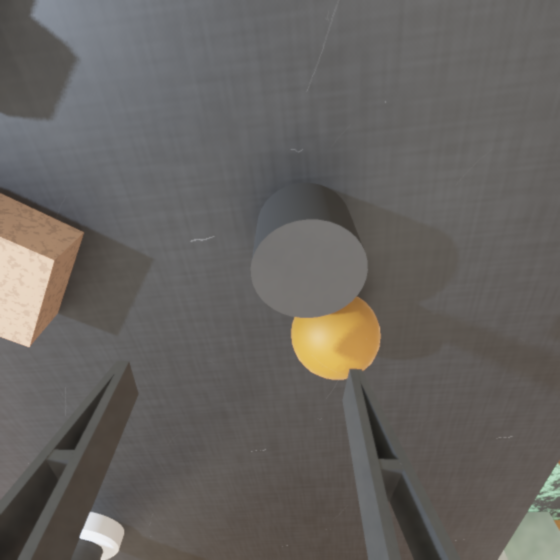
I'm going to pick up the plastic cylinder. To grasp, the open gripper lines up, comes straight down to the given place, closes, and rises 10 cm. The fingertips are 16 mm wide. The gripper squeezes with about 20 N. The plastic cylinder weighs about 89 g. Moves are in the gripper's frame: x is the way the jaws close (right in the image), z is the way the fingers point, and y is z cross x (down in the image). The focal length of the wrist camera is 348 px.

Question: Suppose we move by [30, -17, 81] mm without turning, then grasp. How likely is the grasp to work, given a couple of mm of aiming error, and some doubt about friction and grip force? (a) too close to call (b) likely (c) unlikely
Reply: b

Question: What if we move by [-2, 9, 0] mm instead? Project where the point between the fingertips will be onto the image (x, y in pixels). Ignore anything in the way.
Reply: [235, 399]

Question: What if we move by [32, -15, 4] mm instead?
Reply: [344, 341]

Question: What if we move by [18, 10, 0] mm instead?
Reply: [295, 402]

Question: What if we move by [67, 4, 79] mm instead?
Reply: [385, 268]

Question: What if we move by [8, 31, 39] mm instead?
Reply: [267, 358]

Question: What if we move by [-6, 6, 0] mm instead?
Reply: [221, 392]

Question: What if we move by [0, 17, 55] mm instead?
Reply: [253, 314]
